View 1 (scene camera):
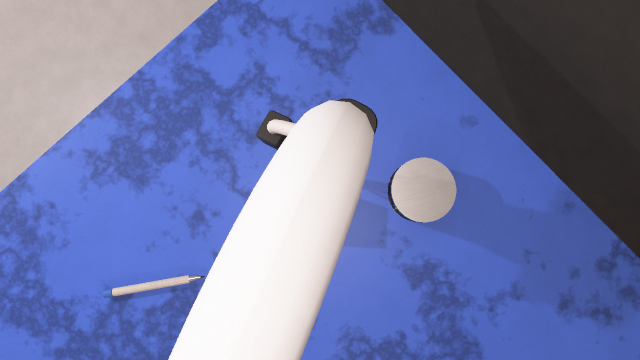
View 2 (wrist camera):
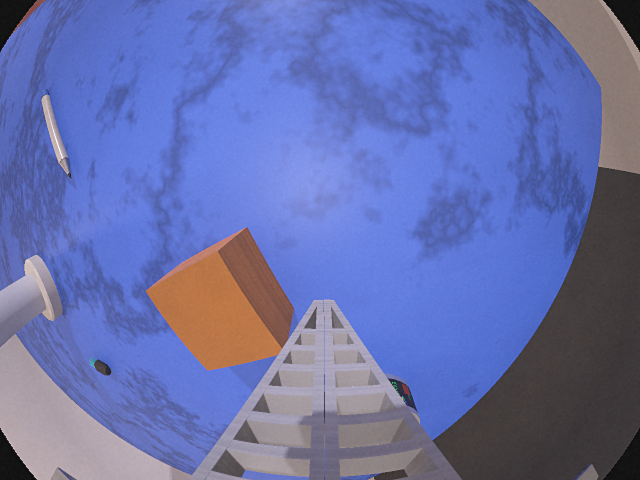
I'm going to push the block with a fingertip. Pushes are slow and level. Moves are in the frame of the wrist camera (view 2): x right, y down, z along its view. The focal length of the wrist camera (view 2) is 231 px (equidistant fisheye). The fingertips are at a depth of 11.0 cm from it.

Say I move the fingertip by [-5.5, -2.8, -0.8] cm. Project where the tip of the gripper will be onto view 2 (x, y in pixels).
[209, 251]

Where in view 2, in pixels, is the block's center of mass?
[223, 302]

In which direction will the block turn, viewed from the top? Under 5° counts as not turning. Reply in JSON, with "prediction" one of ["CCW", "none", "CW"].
{"prediction": "CCW"}
